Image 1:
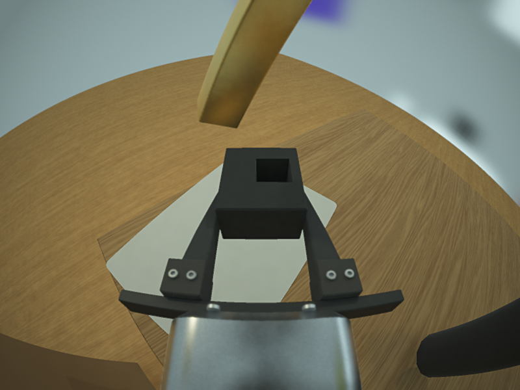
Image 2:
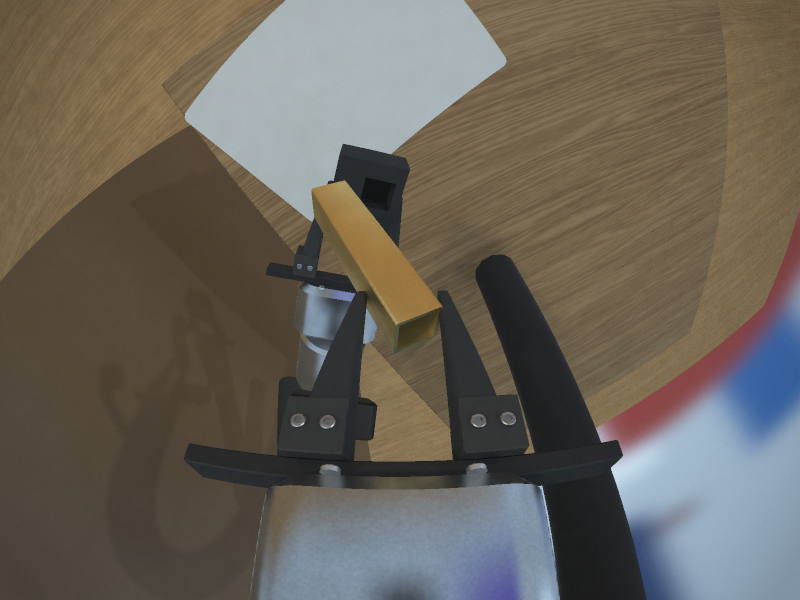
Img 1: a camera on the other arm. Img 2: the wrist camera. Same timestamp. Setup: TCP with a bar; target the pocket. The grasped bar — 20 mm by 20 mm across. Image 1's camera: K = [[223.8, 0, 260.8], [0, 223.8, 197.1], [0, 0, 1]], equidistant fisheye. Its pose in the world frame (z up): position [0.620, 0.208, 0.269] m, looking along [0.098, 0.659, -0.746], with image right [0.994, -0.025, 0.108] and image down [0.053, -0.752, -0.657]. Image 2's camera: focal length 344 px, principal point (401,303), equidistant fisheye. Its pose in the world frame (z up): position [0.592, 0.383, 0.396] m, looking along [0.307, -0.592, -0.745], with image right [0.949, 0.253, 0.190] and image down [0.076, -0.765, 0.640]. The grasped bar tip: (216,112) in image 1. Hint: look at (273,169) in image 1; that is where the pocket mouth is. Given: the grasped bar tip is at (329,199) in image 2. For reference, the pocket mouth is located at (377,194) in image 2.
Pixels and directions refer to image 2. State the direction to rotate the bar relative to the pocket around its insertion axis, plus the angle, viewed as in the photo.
clockwise, 15°
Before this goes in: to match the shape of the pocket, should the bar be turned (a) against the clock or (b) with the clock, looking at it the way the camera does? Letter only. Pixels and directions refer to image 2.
b
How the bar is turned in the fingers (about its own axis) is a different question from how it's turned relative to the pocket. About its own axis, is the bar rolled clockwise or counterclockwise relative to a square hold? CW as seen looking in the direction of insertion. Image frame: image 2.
Clockwise
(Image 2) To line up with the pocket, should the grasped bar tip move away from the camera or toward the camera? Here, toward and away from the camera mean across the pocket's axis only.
Away
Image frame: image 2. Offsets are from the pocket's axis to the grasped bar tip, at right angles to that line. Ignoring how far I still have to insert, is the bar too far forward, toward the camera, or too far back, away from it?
It's too far forward.
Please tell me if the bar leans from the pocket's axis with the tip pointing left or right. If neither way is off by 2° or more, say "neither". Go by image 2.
Left
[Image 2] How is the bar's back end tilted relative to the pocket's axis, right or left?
Right
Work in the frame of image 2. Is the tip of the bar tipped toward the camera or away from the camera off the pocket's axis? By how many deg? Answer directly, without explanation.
9° toward
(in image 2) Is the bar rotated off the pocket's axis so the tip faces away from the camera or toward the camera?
Toward
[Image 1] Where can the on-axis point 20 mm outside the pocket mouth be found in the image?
(274,140)
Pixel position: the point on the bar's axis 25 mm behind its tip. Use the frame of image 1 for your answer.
(235,70)
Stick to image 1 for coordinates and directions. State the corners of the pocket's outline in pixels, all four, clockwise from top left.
(256,158), (289,158), (292,182), (255,182)
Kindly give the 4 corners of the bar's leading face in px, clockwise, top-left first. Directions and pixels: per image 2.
(311,188), (346,180), (347,209), (314,218)
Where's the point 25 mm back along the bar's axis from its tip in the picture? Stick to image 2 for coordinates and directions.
(346,223)
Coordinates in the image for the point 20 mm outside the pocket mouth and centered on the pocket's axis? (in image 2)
(378,206)
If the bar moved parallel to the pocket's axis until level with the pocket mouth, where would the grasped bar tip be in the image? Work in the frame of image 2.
(335,179)
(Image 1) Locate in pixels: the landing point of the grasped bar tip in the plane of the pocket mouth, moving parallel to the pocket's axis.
(224,164)
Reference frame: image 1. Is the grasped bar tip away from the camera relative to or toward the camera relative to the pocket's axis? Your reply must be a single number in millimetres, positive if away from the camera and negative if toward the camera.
6.6
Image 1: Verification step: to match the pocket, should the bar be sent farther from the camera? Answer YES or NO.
NO
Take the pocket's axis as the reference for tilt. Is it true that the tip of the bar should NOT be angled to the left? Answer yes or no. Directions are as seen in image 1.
yes
